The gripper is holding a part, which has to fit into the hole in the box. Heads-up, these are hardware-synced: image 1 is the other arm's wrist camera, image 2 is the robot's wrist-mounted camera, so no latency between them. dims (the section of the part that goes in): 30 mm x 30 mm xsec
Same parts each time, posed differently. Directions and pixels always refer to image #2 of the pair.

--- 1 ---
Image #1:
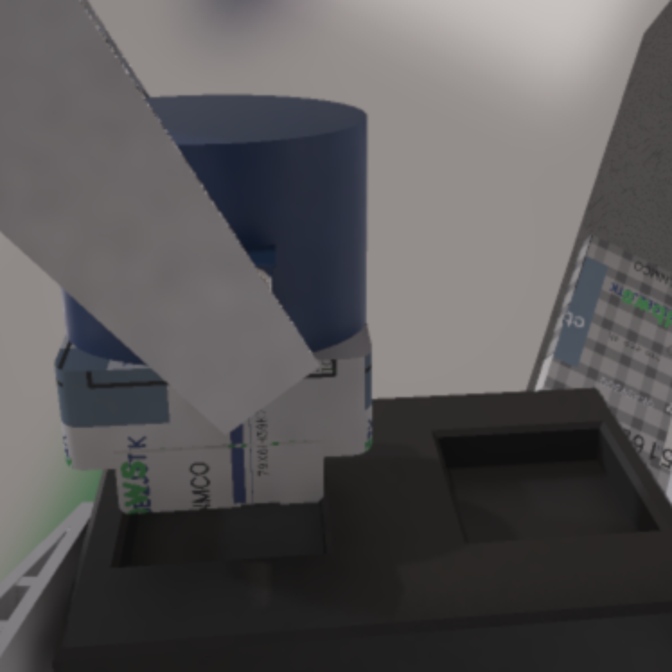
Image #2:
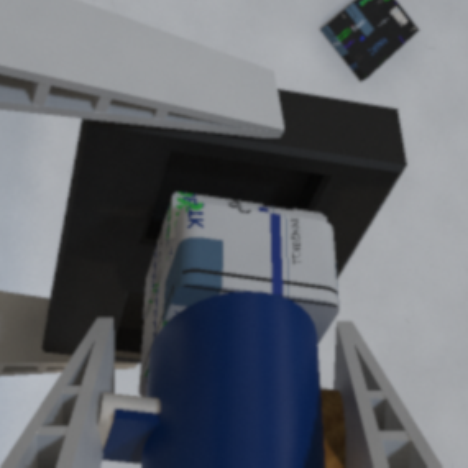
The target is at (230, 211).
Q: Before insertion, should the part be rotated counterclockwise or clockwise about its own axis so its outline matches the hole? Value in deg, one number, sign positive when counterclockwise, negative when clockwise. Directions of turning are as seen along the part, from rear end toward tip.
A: 0
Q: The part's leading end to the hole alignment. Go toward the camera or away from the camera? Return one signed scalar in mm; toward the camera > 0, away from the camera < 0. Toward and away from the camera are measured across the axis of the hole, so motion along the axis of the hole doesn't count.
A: 0.4
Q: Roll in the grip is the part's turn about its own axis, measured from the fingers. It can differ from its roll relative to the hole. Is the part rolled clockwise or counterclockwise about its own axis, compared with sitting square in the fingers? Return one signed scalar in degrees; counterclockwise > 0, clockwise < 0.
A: -13

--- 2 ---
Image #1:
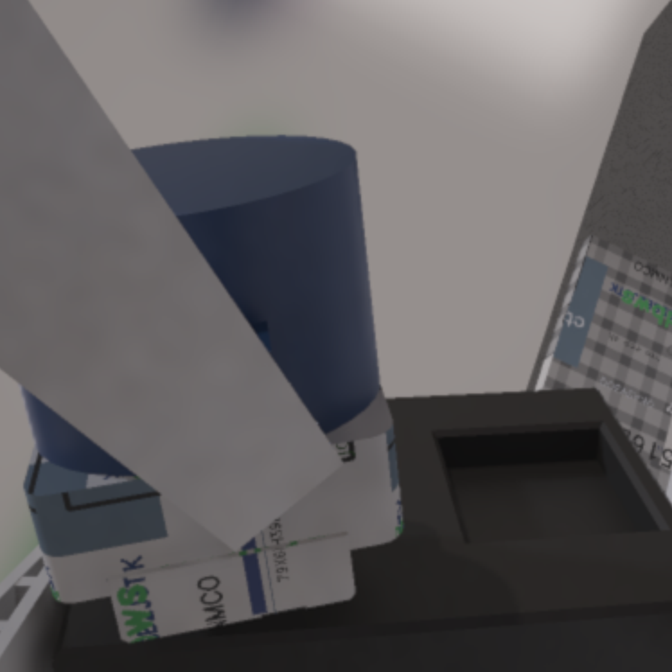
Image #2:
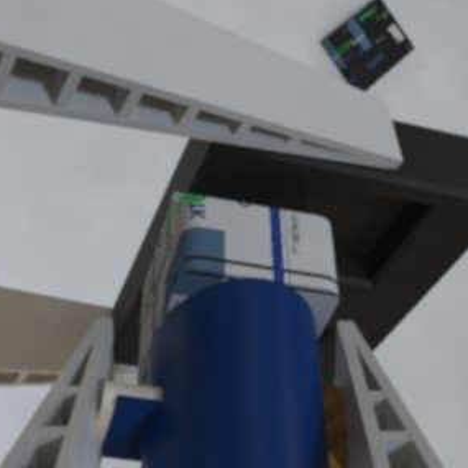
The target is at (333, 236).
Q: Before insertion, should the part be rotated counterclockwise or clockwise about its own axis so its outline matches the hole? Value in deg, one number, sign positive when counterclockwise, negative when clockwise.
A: -3
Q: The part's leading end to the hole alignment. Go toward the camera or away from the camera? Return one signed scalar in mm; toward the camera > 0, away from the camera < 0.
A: -5.8
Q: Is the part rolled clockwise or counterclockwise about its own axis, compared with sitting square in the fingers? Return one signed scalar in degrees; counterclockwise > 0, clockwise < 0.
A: -14

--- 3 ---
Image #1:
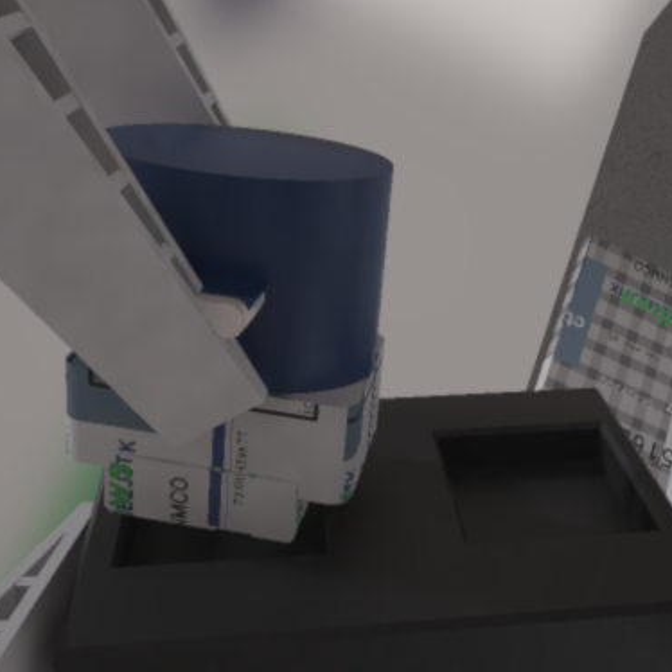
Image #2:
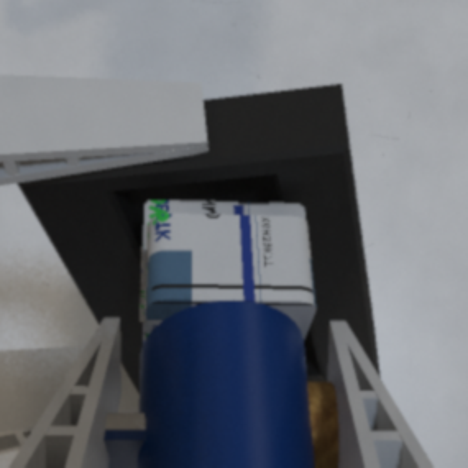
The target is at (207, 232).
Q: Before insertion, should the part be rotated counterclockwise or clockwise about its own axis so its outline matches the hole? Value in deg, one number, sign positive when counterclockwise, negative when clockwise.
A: 16
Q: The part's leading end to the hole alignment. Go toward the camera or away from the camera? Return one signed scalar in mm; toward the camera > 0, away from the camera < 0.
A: -0.3
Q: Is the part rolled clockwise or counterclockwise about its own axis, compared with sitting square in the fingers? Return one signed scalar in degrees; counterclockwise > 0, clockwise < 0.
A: -5

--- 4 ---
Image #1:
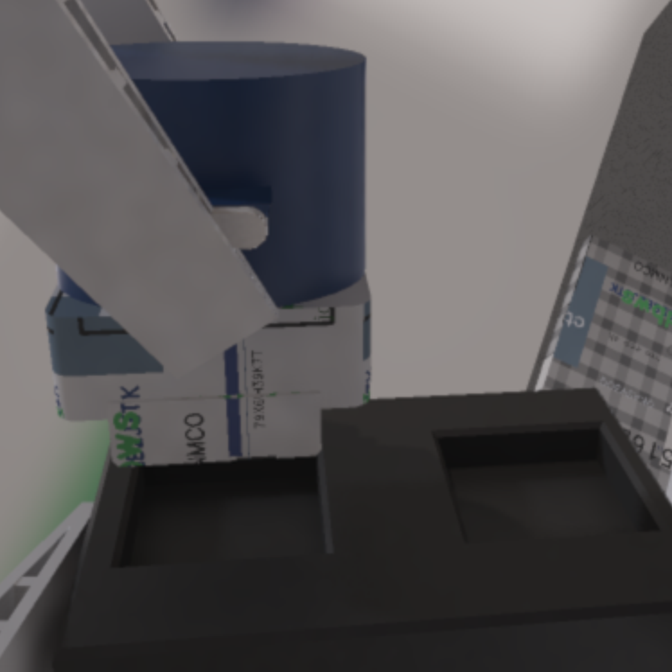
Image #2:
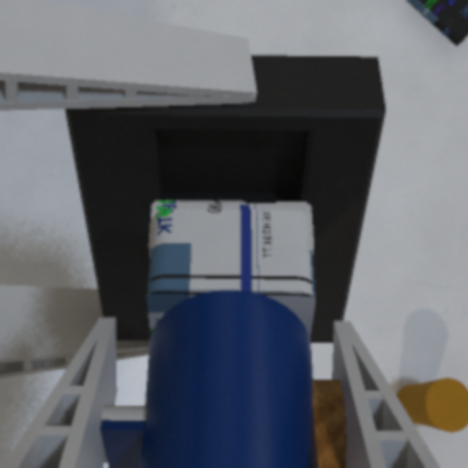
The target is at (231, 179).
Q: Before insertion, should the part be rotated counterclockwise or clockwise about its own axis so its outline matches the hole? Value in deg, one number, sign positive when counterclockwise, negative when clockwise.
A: 0
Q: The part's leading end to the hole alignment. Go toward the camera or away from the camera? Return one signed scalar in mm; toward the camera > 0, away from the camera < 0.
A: 0.0
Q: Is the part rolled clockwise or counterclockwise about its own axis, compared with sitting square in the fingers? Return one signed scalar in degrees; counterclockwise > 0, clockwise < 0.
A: 0
